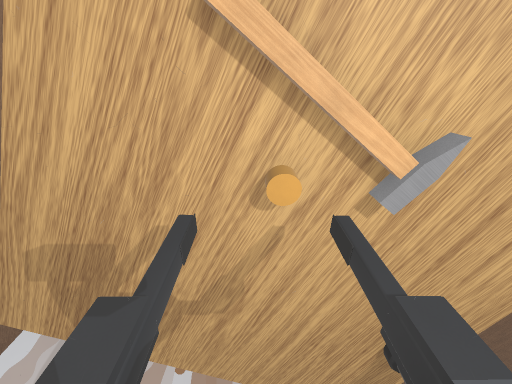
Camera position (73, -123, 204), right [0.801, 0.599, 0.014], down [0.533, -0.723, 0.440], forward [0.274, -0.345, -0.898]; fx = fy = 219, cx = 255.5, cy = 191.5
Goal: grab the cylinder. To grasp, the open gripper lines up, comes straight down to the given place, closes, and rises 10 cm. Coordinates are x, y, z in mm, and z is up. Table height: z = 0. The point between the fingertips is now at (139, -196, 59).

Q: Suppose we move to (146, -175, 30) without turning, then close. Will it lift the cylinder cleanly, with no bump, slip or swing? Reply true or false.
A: false

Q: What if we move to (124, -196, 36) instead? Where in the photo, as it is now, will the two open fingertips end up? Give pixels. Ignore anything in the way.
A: (187, 199) and (310, 199)

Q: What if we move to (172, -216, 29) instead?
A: (222, 235) and (330, 235)

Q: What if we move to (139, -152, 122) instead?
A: (213, 234) and (443, 235)

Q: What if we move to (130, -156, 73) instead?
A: (210, 186) and (372, 187)

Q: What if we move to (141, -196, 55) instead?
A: (199, 221) and (331, 221)

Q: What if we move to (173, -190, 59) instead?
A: (236, 237) and (365, 238)

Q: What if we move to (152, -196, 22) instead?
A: (217, 207) and (328, 208)

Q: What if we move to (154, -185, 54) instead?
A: (221, 219) and (352, 220)
